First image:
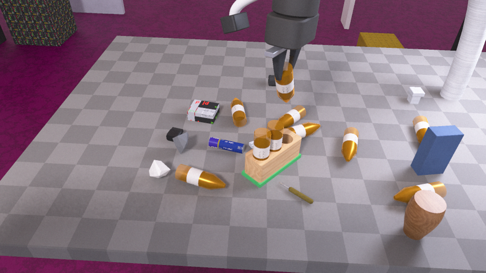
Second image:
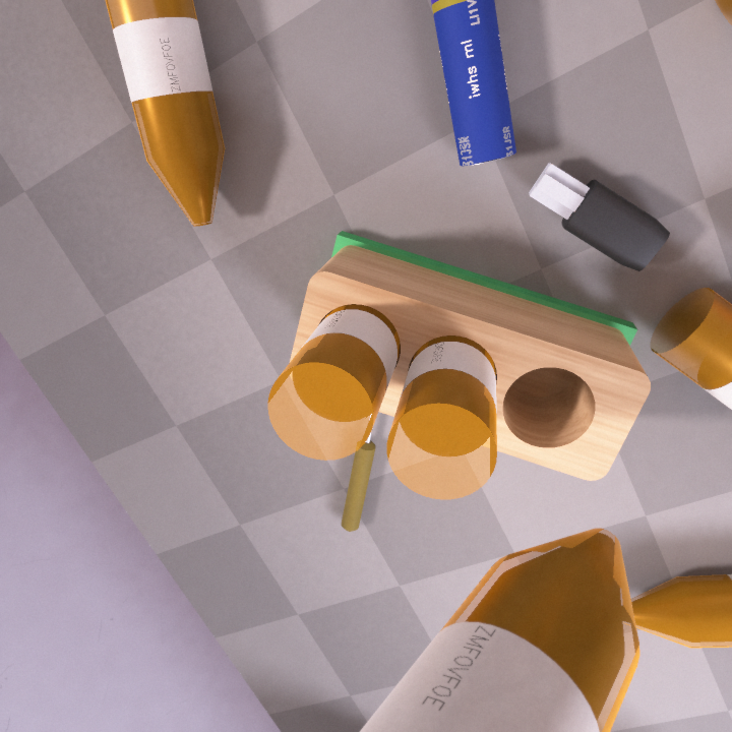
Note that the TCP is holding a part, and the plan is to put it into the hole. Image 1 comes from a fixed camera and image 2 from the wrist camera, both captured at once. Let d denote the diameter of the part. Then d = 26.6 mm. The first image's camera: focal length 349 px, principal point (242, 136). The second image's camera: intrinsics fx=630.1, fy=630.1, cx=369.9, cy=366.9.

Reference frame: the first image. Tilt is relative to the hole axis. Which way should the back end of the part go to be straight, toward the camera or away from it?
Away from the camera, by 26°.
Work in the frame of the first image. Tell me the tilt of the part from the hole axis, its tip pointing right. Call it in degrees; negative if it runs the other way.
7
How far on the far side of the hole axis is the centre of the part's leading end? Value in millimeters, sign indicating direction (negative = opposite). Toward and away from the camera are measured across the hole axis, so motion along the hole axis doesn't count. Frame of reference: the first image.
5.9
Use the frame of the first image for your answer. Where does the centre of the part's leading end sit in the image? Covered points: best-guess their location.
(286, 100)
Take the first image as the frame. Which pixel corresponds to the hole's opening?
(285, 138)
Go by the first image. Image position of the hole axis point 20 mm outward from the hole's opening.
(286, 129)
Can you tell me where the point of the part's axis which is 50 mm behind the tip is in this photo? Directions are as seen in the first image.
(284, 83)
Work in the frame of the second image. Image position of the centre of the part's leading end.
(603, 543)
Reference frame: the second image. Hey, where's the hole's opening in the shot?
(548, 408)
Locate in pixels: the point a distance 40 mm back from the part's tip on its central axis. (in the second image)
(514, 691)
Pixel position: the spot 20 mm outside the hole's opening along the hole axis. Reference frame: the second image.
(554, 440)
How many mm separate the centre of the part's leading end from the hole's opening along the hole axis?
73.9 mm
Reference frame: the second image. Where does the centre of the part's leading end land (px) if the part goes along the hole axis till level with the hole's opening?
(563, 387)
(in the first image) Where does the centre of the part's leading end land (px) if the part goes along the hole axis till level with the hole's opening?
(282, 136)
